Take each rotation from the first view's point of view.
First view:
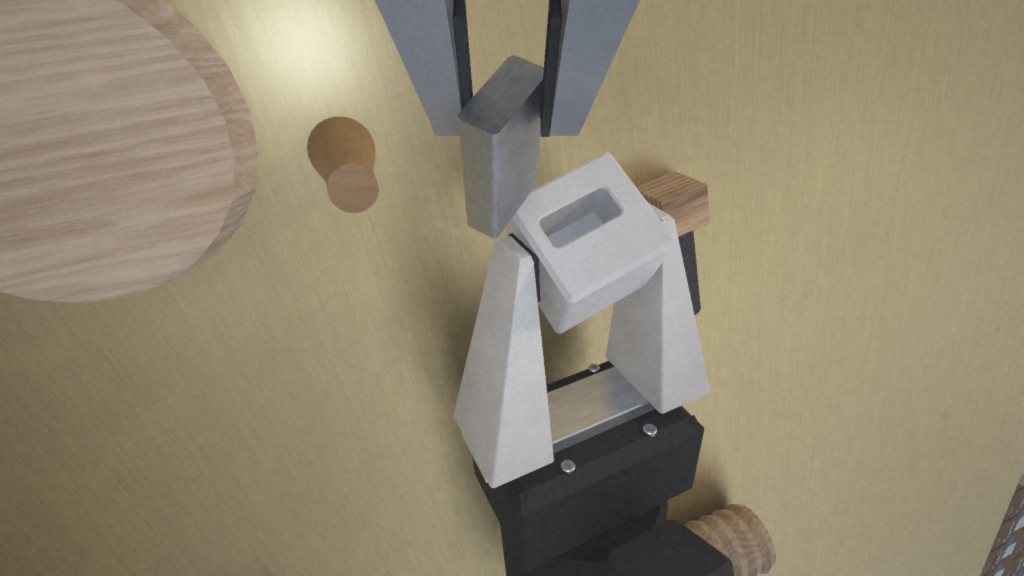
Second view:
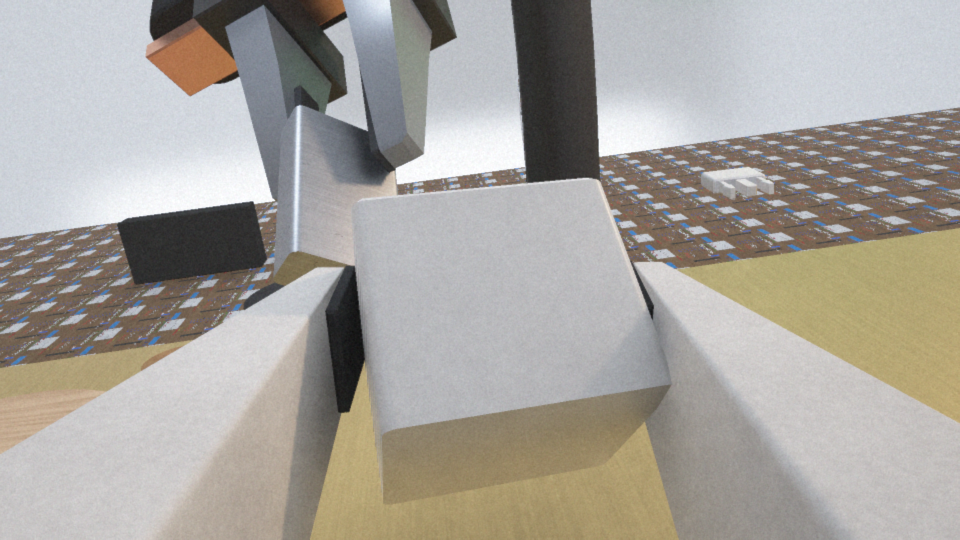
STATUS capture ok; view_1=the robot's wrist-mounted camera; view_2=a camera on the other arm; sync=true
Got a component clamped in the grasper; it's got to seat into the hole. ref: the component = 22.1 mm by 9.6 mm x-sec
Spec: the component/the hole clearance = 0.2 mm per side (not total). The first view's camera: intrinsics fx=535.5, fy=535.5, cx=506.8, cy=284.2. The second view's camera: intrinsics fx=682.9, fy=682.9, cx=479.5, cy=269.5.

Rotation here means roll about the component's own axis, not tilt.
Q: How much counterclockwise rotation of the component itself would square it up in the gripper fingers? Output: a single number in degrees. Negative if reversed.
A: 31
